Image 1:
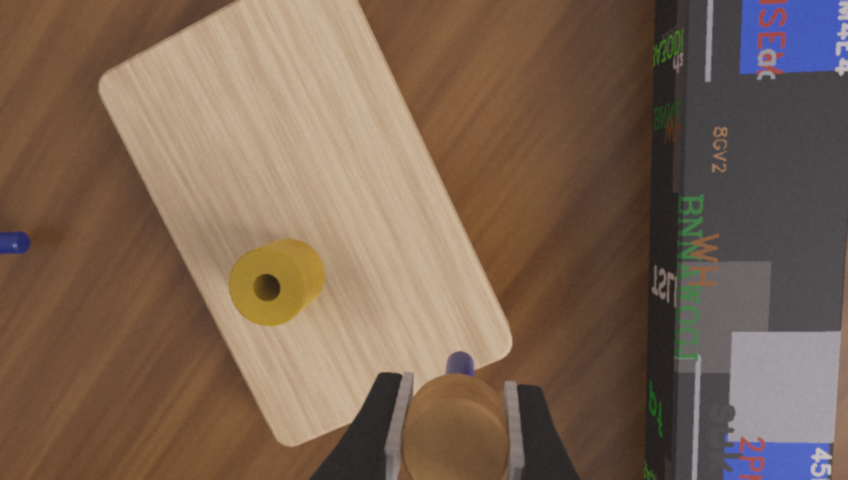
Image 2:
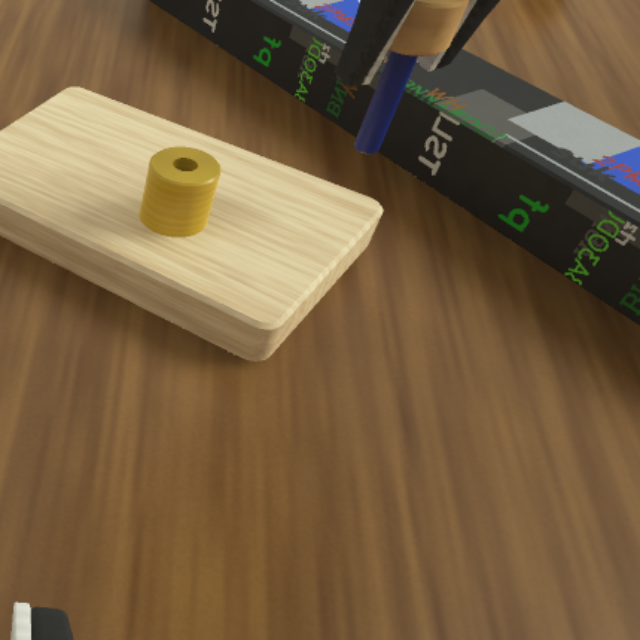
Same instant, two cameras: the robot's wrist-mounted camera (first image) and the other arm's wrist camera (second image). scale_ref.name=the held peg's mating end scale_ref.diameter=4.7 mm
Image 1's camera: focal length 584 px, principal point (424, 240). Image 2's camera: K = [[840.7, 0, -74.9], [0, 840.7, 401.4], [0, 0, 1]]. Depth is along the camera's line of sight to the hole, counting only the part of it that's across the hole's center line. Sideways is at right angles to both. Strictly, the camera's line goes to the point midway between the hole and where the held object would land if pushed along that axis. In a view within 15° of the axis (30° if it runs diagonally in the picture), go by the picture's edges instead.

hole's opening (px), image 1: (266, 287)
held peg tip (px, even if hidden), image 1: (460, 363)
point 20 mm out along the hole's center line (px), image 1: (216, 317)
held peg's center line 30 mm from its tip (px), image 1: (454, 448)
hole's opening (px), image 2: (185, 164)
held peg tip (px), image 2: (365, 148)
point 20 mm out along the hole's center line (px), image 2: (207, 68)
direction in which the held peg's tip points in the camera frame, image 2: [0.03, 0.67, 0.74]
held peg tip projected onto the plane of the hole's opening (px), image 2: (362, 156)
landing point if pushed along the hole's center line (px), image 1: (460, 360)
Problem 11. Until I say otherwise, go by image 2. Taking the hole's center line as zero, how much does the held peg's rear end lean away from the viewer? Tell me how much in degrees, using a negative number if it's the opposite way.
0.0
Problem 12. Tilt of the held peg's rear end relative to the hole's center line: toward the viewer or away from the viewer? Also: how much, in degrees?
0.0 degrees
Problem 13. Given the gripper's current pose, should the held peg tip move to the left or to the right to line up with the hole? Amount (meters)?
left, 0.0320 m
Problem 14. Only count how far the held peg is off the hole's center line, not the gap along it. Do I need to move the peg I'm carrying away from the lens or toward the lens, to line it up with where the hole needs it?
I need to move it toward the lens.
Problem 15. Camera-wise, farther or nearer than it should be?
Farther
